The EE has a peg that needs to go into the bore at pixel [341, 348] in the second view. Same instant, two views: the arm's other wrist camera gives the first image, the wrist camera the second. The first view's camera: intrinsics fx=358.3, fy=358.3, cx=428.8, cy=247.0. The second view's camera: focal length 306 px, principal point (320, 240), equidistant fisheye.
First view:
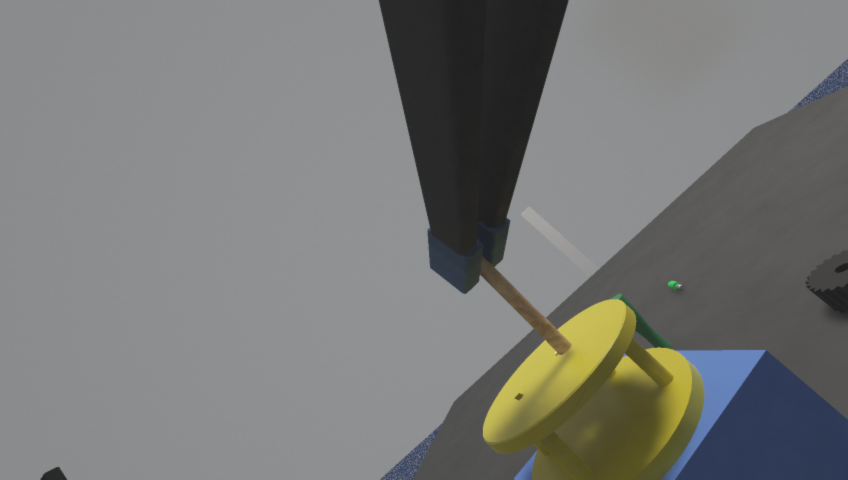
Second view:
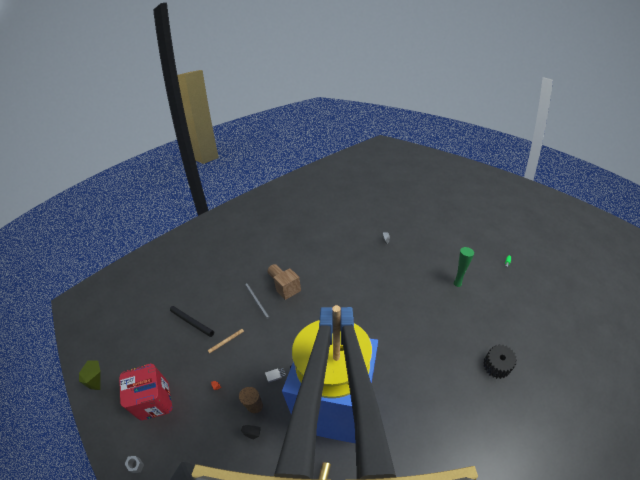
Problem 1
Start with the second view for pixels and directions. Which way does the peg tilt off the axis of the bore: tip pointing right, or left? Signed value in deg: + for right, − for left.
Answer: -1
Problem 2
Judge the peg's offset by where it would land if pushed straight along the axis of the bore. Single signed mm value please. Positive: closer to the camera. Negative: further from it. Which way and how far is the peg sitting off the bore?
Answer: 10.2
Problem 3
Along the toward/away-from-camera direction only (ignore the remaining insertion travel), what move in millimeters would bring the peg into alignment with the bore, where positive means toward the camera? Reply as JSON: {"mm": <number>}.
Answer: {"mm": -10.2}
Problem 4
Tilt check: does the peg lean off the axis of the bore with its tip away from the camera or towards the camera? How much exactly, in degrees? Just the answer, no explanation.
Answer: 0°
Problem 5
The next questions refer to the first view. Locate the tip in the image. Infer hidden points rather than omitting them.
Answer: (565, 349)
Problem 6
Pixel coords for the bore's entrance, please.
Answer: (559, 350)
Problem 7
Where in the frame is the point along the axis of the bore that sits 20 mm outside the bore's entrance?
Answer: (517, 308)
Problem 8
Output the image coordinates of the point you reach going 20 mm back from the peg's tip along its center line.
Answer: (519, 303)
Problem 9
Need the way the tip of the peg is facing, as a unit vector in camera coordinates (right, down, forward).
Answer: [0.69, 0.70, -0.19]
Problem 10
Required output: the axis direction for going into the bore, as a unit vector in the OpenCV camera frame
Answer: [0.70, 0.69, -0.18]
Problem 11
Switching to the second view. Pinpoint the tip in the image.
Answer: (336, 358)
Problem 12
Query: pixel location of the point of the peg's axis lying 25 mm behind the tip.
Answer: (336, 339)
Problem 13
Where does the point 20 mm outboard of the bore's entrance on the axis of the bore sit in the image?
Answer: (341, 333)
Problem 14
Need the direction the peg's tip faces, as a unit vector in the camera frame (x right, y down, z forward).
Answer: [0.04, 0.80, 0.59]
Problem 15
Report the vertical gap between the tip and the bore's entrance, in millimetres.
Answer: 1.6
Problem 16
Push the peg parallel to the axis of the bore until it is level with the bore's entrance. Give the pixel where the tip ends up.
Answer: (336, 359)
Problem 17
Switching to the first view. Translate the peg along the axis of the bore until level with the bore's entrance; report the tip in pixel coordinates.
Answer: (569, 353)
